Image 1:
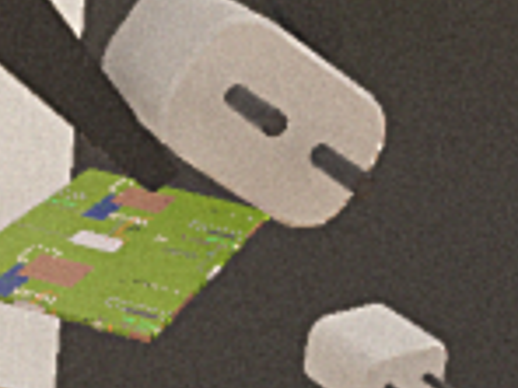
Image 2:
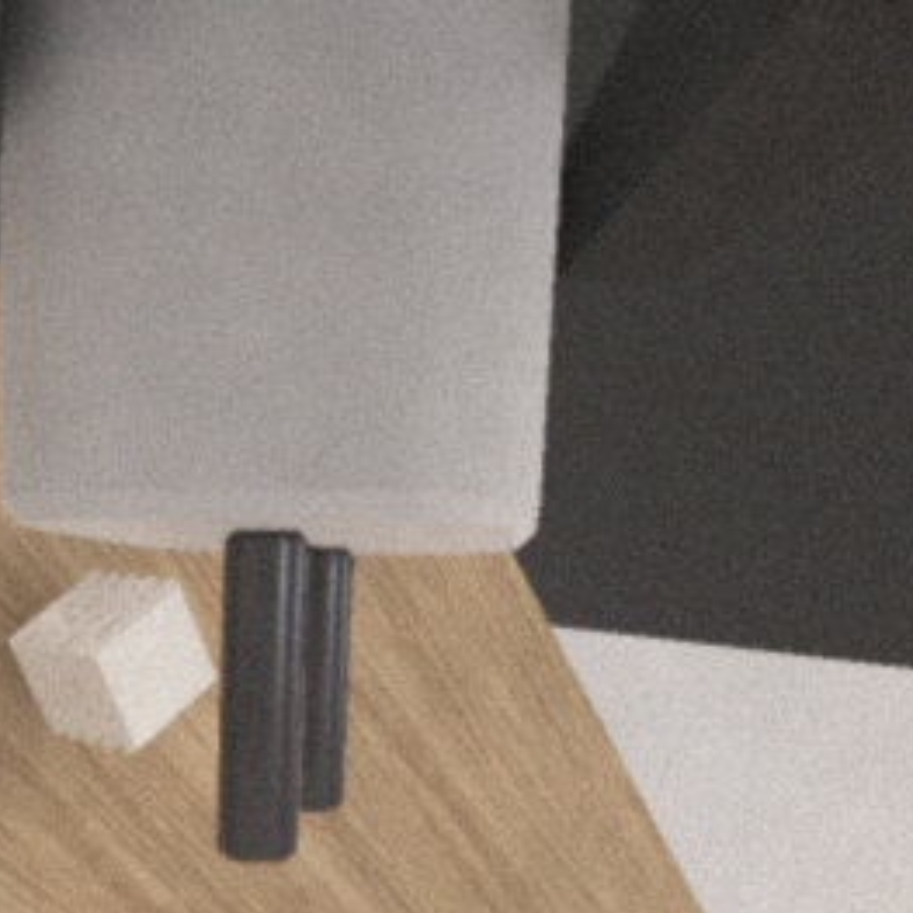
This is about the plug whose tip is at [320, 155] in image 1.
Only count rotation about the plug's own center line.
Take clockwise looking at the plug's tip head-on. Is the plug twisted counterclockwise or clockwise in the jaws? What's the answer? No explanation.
Counterclockwise
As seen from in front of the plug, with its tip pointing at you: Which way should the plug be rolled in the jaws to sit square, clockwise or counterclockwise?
Clockwise
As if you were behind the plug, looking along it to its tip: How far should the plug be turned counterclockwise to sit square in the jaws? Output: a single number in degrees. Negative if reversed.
19
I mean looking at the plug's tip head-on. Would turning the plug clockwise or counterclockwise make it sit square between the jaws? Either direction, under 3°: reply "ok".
Clockwise
